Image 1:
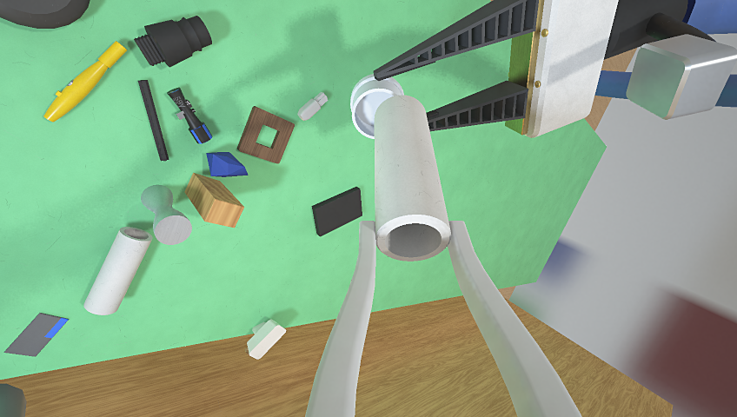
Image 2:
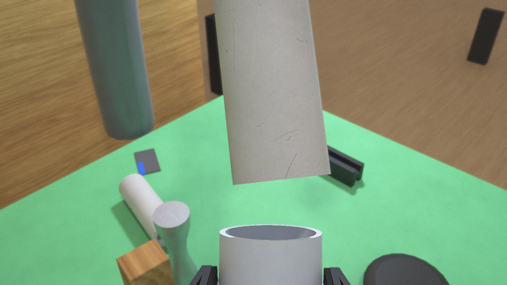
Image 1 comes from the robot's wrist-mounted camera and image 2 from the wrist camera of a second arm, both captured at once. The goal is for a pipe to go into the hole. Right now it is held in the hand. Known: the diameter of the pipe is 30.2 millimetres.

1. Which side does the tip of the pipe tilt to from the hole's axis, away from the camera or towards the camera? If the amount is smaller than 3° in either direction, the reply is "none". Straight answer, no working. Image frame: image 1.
towards
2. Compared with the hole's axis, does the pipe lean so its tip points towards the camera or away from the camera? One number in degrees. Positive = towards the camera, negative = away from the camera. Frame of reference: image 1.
7
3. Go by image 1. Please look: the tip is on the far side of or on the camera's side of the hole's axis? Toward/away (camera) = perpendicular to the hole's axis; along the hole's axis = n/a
camera's side
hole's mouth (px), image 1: (378, 115)
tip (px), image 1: (400, 119)
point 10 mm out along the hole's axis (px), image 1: (379, 122)
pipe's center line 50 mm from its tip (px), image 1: (406, 176)
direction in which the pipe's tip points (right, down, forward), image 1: [0.01, -0.73, 0.68]
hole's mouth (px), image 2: (270, 231)
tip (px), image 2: (281, 179)
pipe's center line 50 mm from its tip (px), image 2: (263, 23)
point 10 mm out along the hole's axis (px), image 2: (270, 201)
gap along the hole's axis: 17.9 mm
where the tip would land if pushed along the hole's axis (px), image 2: (281, 238)
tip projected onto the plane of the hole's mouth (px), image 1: (397, 106)
